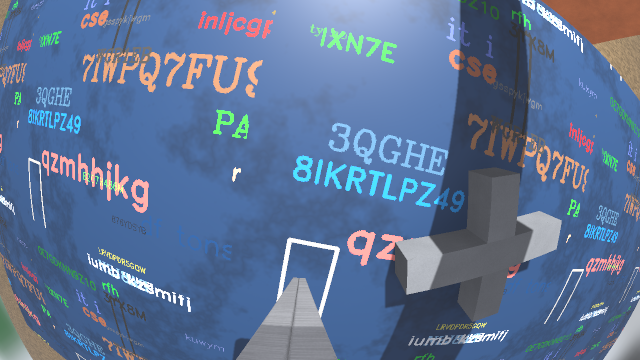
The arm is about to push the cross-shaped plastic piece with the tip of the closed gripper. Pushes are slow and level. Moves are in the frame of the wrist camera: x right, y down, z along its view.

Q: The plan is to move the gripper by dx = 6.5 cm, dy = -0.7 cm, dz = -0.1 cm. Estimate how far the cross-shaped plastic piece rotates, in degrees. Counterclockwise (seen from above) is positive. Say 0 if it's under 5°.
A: 0
